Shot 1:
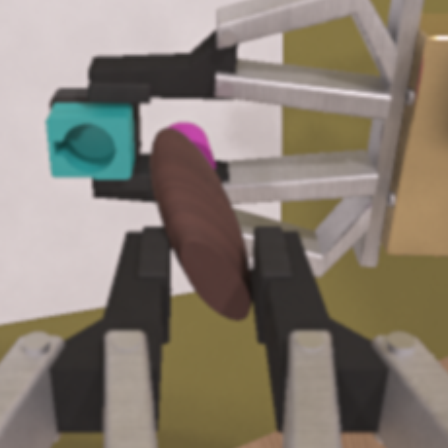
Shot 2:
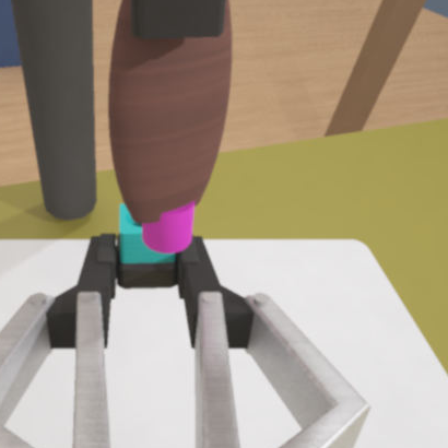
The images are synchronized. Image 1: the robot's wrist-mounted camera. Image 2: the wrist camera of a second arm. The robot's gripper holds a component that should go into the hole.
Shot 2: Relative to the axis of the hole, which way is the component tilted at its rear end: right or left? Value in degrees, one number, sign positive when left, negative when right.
0
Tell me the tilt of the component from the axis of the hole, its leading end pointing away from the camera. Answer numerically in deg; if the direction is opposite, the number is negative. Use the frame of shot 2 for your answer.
8
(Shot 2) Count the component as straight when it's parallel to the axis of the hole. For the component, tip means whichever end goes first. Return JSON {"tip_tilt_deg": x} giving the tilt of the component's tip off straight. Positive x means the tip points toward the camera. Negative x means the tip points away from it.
{"tip_tilt_deg": -8}
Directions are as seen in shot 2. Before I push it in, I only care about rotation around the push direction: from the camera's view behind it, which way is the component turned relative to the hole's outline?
Counterclockwise
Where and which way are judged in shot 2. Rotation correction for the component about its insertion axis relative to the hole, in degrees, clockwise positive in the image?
+32
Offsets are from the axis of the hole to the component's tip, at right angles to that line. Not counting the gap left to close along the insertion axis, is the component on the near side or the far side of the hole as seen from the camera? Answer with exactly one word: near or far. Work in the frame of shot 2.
near
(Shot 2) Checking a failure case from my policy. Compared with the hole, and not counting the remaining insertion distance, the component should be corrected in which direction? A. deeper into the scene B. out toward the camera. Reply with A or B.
A
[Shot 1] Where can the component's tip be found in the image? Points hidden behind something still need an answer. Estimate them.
(182, 144)
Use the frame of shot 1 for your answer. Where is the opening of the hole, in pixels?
(88, 148)
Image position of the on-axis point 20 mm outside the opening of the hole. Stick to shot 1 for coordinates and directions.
(78, 178)
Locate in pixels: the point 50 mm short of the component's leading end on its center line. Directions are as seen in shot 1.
(204, 234)
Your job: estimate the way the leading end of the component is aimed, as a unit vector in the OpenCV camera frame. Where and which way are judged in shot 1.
[-0.10, -0.49, 0.87]
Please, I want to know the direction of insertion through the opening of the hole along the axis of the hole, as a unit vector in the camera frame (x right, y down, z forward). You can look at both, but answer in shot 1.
[0.03, -0.48, 0.88]
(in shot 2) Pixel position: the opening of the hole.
(146, 217)
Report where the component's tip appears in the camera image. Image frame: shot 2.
(166, 238)
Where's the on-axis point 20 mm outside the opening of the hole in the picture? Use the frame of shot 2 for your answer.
(147, 166)
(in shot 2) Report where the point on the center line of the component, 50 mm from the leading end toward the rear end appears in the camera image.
(174, 69)
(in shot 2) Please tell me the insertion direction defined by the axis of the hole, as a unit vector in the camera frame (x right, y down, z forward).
[0.00, 0.88, 0.48]
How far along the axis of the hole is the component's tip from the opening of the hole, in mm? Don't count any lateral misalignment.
7.0 mm
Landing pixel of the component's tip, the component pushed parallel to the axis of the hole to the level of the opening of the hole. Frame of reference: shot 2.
(165, 257)
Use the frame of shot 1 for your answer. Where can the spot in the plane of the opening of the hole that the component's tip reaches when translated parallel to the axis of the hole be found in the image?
(183, 135)
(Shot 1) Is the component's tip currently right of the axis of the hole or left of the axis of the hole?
Right
